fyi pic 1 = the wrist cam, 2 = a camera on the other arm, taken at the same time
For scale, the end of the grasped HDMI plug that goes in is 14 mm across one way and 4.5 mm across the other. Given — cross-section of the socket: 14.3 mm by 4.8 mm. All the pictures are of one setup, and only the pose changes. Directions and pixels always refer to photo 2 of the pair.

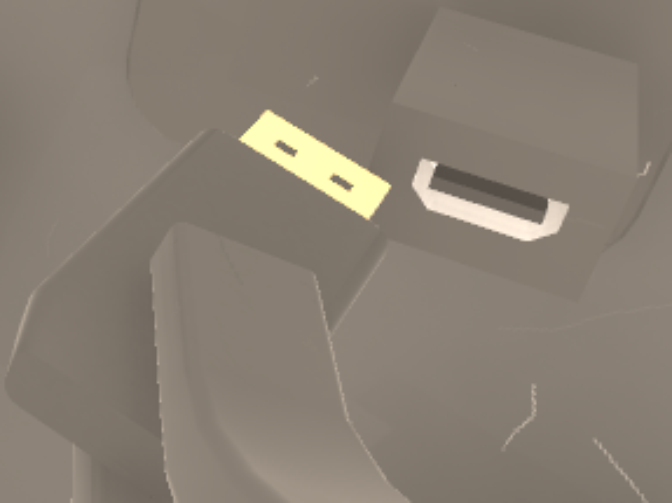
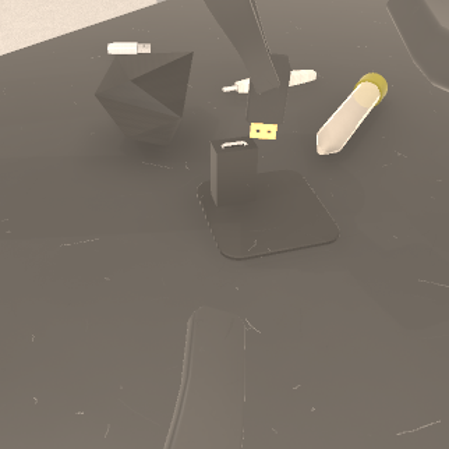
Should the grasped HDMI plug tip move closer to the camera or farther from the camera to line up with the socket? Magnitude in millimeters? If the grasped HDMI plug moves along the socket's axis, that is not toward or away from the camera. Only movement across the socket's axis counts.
closer, 6 mm
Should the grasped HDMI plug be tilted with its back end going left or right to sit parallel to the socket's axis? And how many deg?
left, 5°
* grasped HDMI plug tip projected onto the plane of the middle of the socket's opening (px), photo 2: (261, 140)

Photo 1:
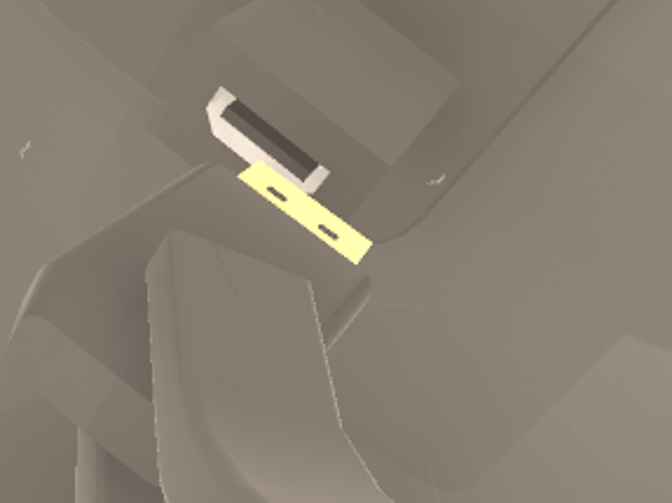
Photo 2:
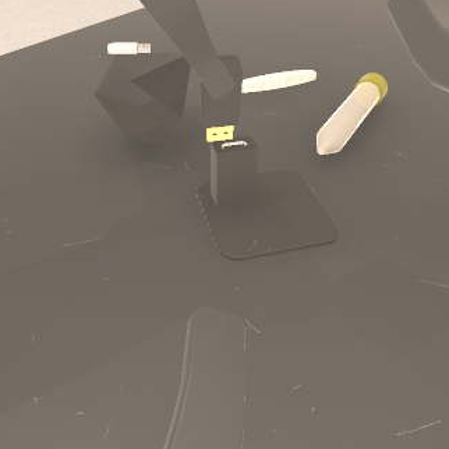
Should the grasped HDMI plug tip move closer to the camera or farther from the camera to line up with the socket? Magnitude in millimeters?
farther, 1 mm
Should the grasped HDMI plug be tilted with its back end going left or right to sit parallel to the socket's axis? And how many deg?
left, 3°
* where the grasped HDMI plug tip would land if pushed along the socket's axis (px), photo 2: (218, 145)

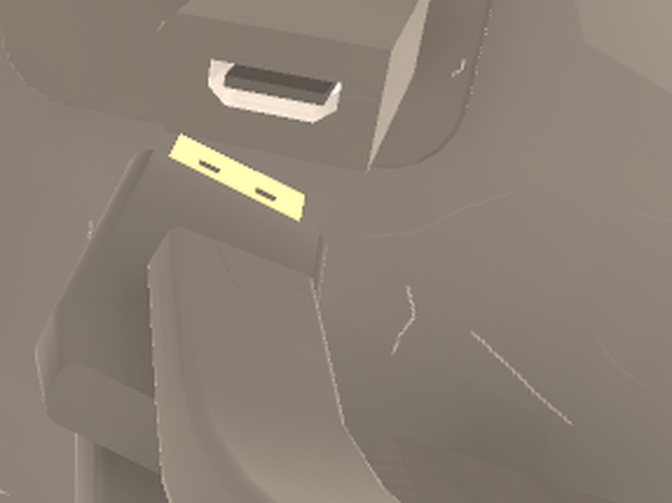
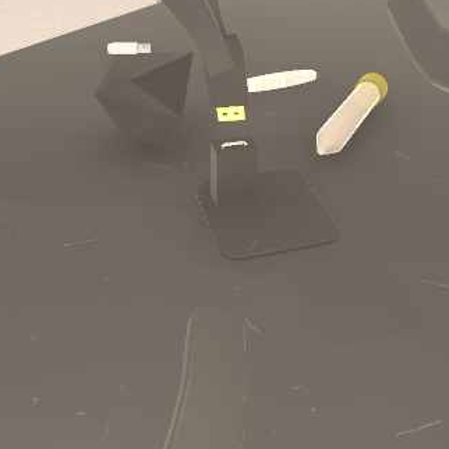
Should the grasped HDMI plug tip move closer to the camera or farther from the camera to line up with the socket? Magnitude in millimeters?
closer, 5 mm
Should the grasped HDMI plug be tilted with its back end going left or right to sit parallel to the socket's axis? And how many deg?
right, 7°
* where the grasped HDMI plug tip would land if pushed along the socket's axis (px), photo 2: (231, 139)

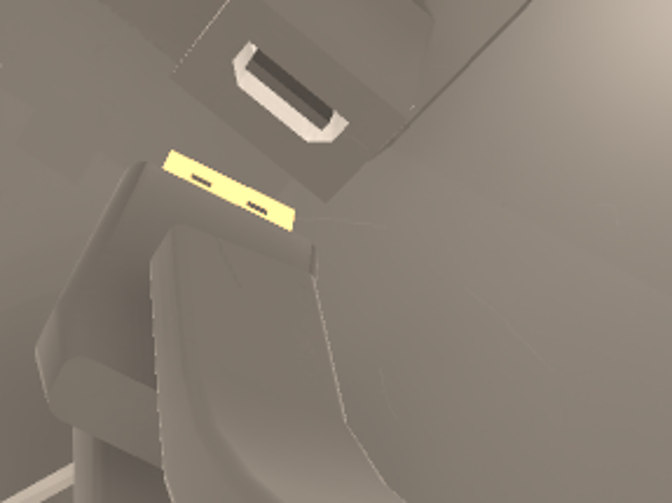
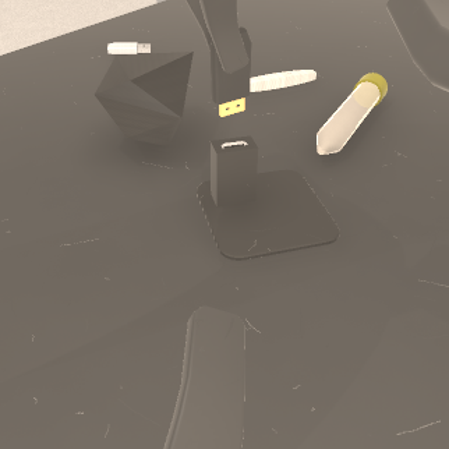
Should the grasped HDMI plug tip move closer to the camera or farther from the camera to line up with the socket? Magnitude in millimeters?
closer, 5 mm
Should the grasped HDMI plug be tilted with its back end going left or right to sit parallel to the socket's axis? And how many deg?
right, 1°
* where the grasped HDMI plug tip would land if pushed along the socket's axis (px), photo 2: (230, 139)
